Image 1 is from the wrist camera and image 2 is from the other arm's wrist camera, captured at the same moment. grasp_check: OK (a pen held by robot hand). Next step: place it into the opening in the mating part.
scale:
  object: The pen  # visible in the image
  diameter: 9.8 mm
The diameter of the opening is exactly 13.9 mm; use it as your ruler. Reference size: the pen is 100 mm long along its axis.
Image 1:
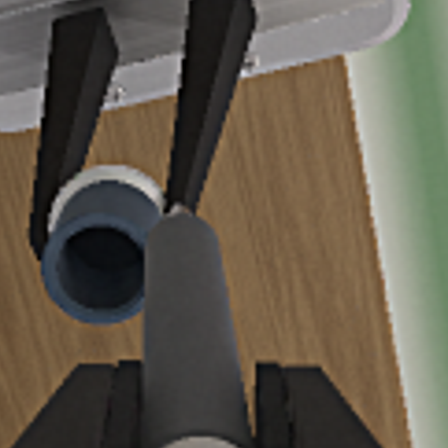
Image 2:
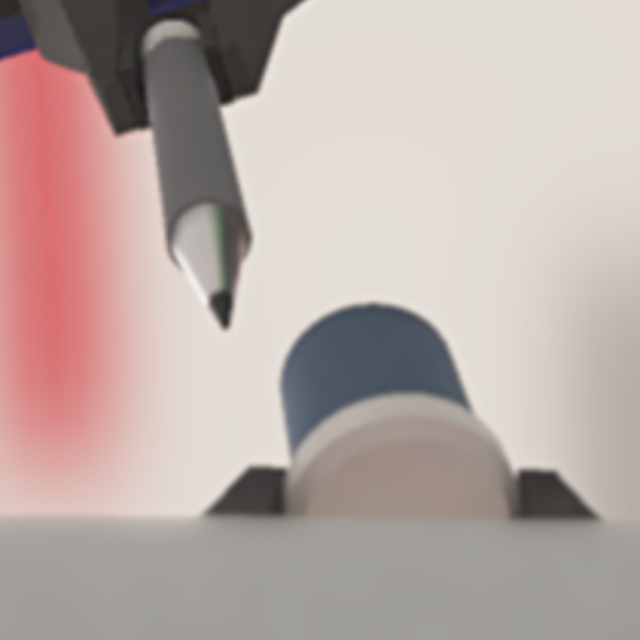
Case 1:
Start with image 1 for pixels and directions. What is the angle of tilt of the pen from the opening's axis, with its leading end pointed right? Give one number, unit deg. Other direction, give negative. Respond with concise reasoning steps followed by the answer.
Leading end at (179, 204)
50 mm back along its center line: (187, 317)
If it were straight, that would be at (170, 317)
The difference has a component of 16.0 px right
At about 8.98 px/mm, that's 16.0 / 8.98 = 1.8 mm
Its tail end leans asin(1.8 / 50) = 2° that way, so its leading end points left
Answer: -2
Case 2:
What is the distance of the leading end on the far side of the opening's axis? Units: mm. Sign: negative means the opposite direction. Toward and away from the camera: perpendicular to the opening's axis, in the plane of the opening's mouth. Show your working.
Image 1: leading end at (179, 204), opening at (100, 270)
Image 2: leading end at (225, 326), opening at (367, 381)
Let g be the gap along the axis, d the offset away from image 1's camera, and s the offset to the right in image 1
s ≈ 10.0 mm
In image 1 it looks -12.5 mm out along the axis: 0.31 g + 0.95 d - 0.08 s = -12.5
In image 2 it looks 8.9 mm out along the axis: 0.48 g - 0.86 d - 0.19 s = 8.9
Solving: g = 0.3 mm, d = -12.4 mm
Answer: -12.4
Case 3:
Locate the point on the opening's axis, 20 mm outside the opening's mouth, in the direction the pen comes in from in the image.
(89, 314)
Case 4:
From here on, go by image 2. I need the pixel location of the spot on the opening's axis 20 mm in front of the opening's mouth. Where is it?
(346, 299)
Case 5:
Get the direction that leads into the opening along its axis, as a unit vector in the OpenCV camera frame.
[0.12, 0.40, -0.91]
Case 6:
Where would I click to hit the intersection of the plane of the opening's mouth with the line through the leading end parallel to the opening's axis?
(225, 327)
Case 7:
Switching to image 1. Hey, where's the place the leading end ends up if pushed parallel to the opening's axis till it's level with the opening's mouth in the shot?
(179, 204)
